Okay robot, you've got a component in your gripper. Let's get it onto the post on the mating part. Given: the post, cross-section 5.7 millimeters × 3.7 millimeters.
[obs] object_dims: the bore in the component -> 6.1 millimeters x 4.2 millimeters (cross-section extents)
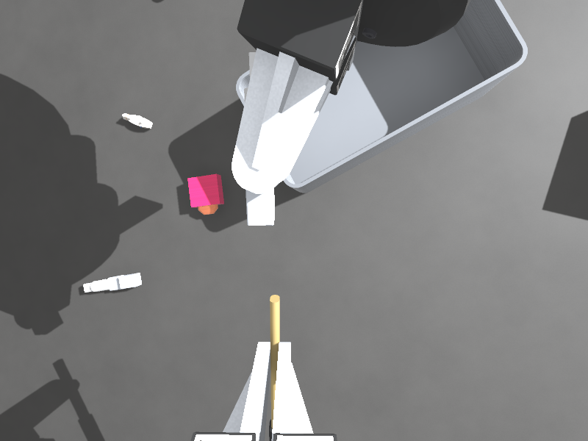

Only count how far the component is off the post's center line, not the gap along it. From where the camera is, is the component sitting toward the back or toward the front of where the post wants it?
back
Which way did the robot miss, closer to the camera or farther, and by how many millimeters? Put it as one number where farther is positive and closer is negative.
+7.4 mm
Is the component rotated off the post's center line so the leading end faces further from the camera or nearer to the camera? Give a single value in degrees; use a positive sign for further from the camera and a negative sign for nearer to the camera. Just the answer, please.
-1
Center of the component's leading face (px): (261, 221)
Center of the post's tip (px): (274, 298)
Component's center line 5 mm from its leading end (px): (261, 208)
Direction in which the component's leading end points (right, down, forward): [0.00, 0.96, 0.27]
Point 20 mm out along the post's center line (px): (274, 251)
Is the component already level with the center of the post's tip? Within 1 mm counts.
No
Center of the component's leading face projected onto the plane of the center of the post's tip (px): (262, 289)
